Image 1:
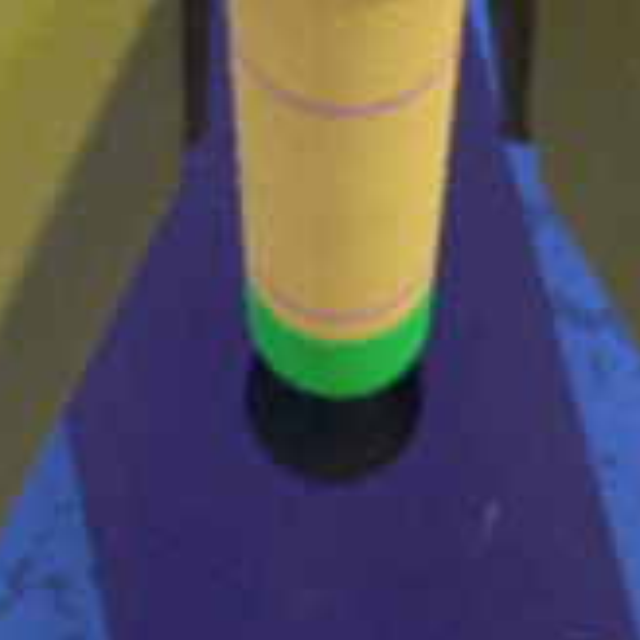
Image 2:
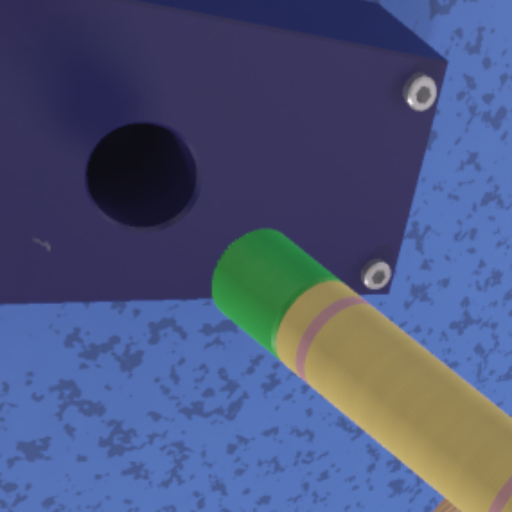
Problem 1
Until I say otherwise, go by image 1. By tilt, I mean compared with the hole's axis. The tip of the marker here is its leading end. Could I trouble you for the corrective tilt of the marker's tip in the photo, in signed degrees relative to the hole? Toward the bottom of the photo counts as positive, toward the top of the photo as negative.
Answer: -13°
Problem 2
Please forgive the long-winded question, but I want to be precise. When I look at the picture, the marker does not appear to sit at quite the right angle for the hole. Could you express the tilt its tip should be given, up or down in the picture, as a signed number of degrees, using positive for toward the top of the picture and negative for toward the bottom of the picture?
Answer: +13°
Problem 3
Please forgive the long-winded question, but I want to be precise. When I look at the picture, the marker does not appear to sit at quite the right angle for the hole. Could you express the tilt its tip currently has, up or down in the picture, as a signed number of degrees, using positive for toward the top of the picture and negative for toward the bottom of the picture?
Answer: -13°
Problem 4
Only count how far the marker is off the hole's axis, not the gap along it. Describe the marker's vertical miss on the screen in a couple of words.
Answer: Too far up
